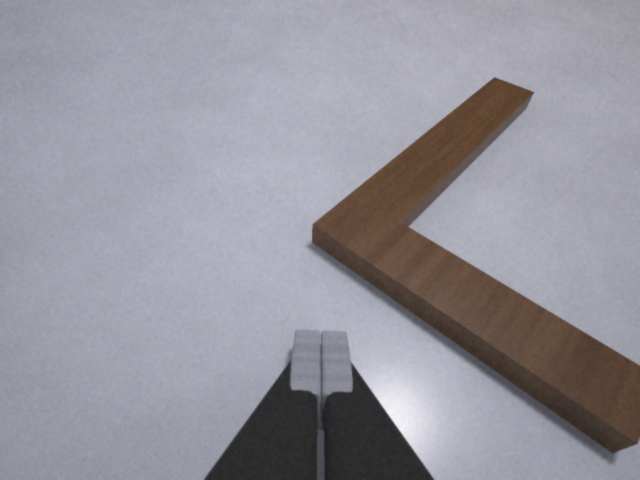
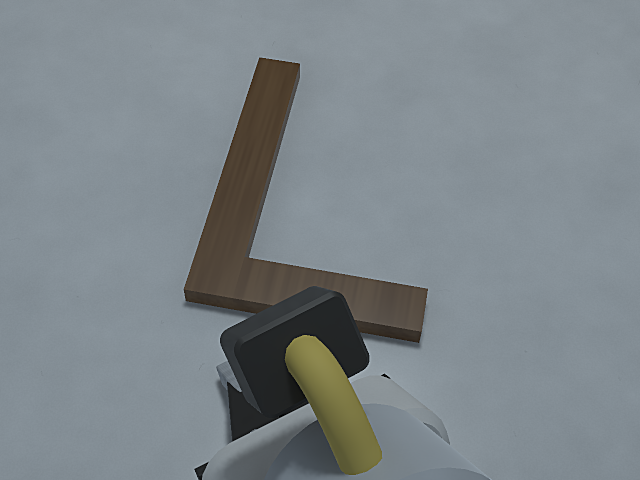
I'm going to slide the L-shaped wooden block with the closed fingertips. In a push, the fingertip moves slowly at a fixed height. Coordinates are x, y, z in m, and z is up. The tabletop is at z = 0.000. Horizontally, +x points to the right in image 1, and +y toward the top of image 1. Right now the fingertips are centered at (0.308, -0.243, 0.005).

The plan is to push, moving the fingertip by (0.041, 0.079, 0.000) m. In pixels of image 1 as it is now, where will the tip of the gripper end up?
(408, 187)

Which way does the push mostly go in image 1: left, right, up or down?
up

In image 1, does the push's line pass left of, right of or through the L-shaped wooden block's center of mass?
Left of it

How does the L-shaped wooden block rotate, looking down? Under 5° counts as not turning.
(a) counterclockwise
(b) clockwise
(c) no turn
b

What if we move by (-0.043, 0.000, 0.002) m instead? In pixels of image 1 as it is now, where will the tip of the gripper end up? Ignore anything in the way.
(187, 340)
